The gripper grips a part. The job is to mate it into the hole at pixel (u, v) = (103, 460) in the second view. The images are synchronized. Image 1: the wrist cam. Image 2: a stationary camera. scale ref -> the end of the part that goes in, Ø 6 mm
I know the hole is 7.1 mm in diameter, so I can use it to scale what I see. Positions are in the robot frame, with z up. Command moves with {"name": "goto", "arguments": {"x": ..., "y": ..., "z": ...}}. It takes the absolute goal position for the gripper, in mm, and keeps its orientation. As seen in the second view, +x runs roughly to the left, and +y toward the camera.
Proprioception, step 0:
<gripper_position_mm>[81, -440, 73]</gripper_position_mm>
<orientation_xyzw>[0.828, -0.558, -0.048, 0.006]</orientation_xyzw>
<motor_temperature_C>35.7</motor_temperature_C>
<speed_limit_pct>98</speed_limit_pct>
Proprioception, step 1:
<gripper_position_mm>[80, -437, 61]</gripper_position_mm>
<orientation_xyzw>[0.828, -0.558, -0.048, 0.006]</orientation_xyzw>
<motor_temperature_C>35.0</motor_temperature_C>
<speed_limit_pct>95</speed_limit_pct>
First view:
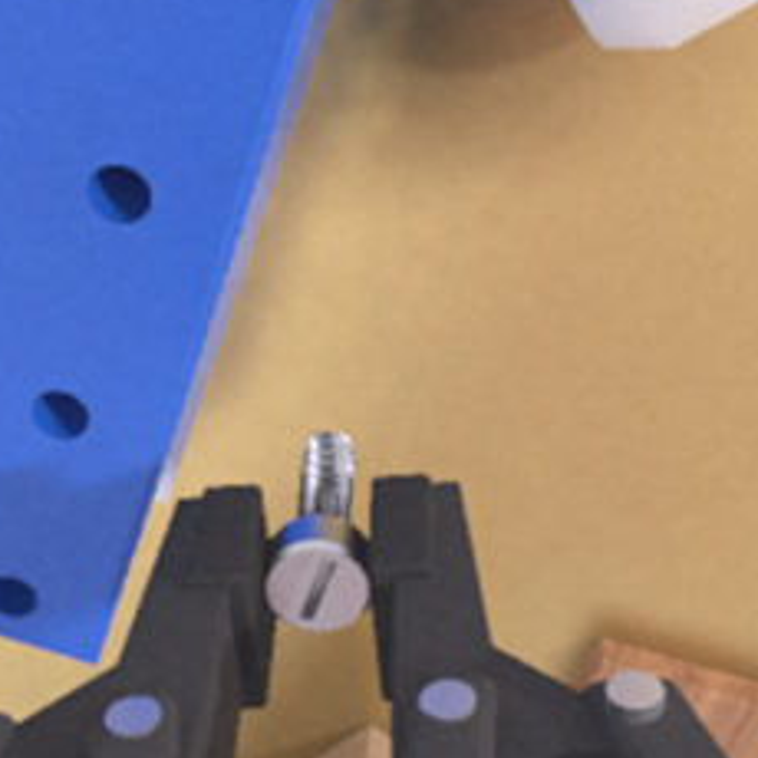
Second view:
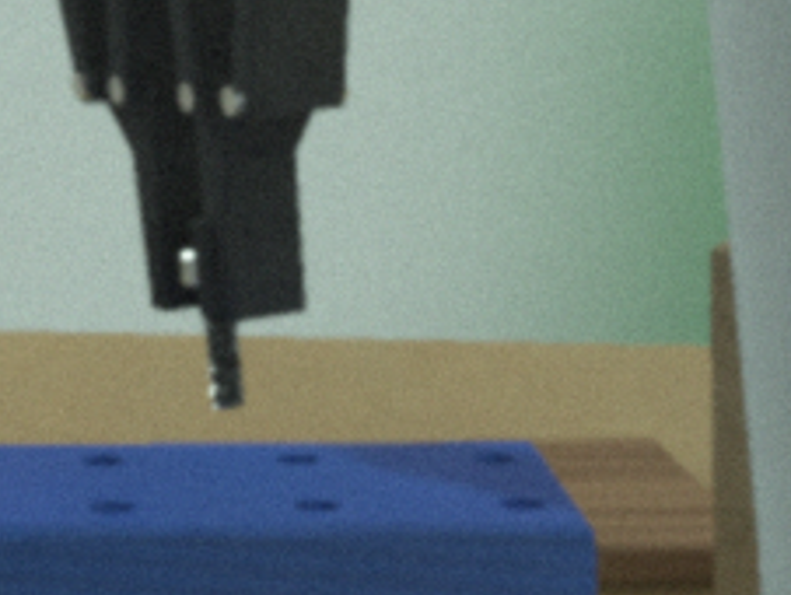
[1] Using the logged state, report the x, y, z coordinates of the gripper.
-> [80, -437, 61]

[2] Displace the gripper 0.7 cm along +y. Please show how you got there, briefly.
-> Now at [80, -437, 61]
Move by [0, 7, 0]
x: 80 + 0 = 80
y: -437 + 7 = -430
z: 61 + 0 = 61
Answer: {"name": "goto", "arguments": {"x": 80, "y": -430, "z": 61}}
